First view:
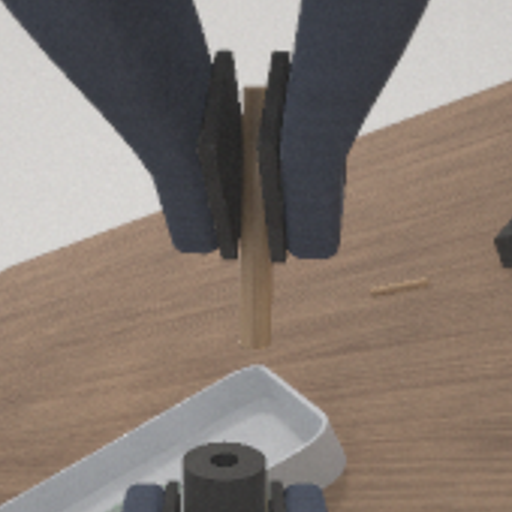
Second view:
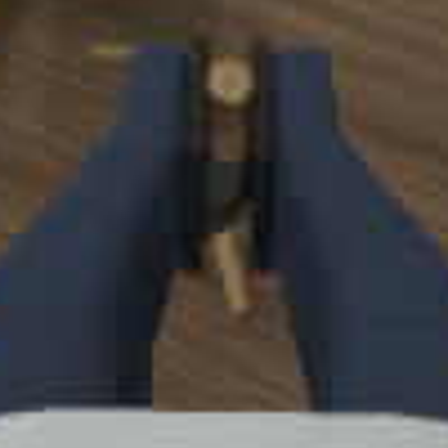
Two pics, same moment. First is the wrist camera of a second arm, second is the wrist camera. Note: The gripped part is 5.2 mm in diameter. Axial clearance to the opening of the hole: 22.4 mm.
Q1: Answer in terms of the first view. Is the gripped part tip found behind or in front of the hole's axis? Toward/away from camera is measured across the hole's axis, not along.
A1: In front
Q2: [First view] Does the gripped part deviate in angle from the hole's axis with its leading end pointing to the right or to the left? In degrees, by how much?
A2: Left, 0.6°
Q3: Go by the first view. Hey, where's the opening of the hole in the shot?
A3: (224, 460)
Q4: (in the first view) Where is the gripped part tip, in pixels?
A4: (254, 345)
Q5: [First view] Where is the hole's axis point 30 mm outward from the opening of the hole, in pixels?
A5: (224, 295)
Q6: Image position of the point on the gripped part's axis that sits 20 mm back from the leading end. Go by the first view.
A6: (257, 221)
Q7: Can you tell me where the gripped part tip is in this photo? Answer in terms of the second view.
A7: (228, 144)
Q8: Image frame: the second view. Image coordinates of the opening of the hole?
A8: (197, 156)
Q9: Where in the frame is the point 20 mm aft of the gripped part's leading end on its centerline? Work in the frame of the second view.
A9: (229, 116)
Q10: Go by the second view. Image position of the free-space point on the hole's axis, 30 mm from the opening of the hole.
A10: (190, 119)
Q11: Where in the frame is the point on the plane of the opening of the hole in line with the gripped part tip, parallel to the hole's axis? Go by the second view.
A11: (229, 169)
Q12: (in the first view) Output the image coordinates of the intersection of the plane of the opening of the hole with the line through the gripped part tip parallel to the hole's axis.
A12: (252, 468)
